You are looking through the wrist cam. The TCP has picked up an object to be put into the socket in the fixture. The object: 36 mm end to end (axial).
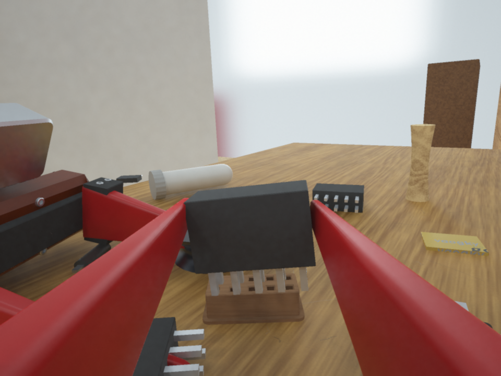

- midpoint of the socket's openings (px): (252, 283)

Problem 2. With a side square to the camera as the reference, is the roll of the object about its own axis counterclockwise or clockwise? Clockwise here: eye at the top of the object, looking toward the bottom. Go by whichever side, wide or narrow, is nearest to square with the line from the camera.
clockwise

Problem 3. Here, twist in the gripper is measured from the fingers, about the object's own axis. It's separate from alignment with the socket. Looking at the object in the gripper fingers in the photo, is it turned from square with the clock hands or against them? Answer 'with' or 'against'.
with

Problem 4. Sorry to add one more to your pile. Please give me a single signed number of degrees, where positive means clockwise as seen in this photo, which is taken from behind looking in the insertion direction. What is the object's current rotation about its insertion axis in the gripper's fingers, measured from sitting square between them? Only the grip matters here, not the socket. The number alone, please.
7

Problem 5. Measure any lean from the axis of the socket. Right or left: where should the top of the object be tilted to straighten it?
right

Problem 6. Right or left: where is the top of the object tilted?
left
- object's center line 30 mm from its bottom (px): (249, 207)
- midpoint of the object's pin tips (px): (260, 285)
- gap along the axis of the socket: 12.7 mm

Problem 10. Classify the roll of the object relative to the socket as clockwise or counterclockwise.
clockwise

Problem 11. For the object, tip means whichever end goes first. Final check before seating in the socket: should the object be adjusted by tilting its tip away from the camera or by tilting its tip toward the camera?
It should be adjusted by tilting its tip 3° away from the camera.

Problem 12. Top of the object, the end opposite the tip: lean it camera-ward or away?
Camera-ward

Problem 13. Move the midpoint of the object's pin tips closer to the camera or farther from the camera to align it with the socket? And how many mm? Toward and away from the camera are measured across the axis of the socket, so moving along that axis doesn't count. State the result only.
farther, 23.4 mm

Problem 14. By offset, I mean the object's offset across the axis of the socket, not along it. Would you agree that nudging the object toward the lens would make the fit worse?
Yes

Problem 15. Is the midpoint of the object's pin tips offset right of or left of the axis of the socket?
right

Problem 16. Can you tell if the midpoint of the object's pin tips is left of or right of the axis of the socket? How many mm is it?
right, 3.3 mm
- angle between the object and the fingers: 94 degrees
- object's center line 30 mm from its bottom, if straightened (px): (257, 207)
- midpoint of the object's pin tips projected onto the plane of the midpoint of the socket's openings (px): (261, 316)
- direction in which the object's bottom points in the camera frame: [0.13, 0.97, 0.18]
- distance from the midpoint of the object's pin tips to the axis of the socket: 23.6 mm
